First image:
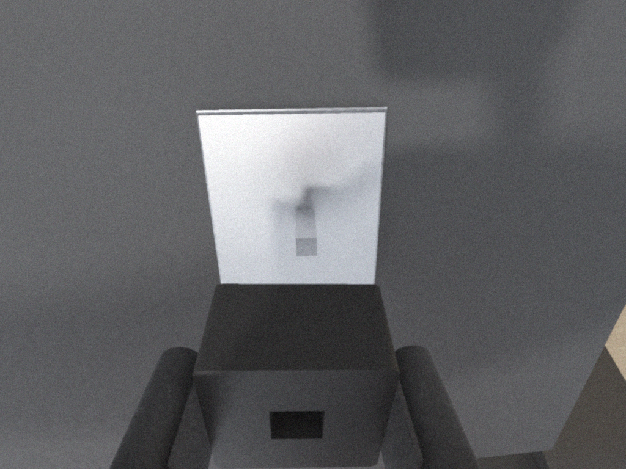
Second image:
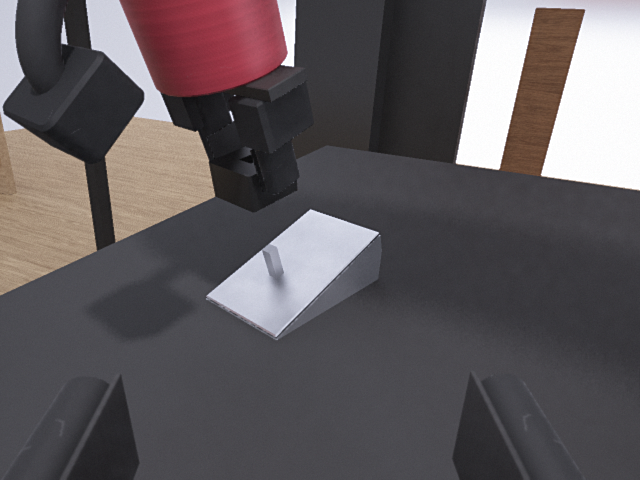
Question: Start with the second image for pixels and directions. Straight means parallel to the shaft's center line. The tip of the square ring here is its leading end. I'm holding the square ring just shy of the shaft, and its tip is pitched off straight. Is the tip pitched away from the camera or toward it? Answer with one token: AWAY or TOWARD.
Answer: TOWARD

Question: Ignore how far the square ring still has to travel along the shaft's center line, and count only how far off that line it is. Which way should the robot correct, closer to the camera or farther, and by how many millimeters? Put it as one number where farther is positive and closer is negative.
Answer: +2 mm

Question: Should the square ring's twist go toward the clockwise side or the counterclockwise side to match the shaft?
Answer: counterclockwise

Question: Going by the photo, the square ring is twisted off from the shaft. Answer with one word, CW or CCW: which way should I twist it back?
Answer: CCW

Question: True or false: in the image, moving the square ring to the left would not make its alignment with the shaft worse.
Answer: True

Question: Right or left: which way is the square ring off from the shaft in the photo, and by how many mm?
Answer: Right, 2 mm

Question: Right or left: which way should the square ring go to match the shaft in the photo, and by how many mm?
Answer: Left, 2 mm

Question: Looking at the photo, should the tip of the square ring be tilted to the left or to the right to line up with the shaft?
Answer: To the right.

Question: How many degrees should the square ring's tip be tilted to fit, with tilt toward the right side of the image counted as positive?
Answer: 7°
